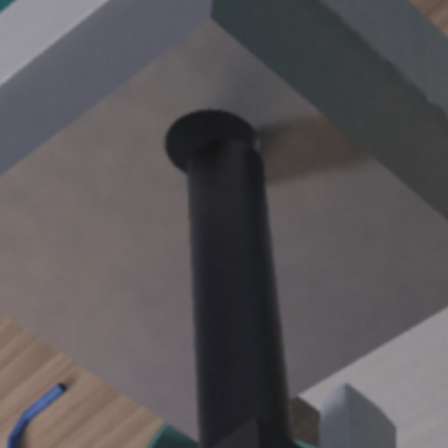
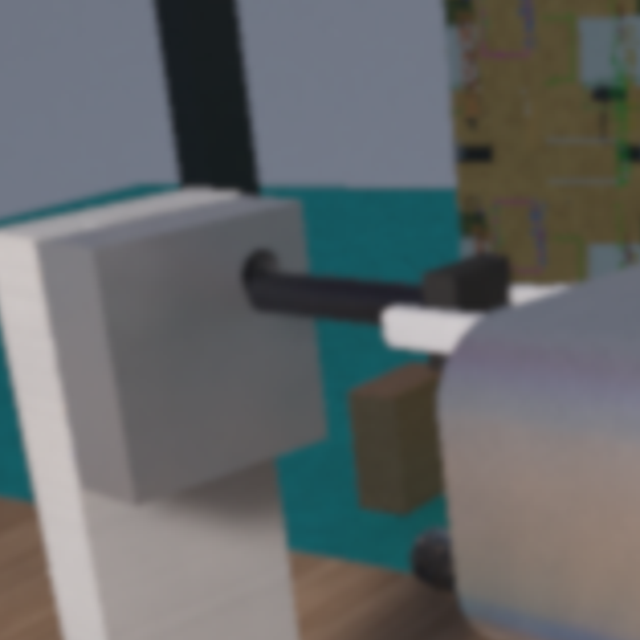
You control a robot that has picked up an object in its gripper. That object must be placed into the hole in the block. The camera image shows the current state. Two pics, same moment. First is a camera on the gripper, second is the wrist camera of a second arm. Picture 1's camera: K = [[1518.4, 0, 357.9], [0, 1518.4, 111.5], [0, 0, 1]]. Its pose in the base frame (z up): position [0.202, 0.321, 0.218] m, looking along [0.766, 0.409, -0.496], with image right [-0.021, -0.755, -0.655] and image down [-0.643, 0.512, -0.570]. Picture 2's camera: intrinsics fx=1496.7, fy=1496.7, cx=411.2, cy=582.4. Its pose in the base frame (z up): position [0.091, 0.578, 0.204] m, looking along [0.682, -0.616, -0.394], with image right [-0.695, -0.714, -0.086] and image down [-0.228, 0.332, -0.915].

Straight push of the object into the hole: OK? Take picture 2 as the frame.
Not yet. Tilt the object's back end 2 degrees down in the image and 7 degrees toward the camera, pivoting on its tip. Shift the object 3.2 mm up in the image. Then slide it straight in.
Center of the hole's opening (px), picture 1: [212, 145]
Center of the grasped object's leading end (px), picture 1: [225, 170]
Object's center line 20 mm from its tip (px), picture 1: [235, 296]
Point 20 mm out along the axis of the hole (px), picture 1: [201, 283]
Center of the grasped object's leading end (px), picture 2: [262, 291]
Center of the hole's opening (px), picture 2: [262, 274]
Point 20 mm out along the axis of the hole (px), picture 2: [329, 284]
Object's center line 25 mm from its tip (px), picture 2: [360, 301]
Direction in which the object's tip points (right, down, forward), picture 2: [-0.78, -0.19, 0.60]
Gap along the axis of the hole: 0.7 mm
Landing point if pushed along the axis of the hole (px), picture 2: [260, 291]
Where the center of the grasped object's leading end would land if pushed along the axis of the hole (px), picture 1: [225, 165]
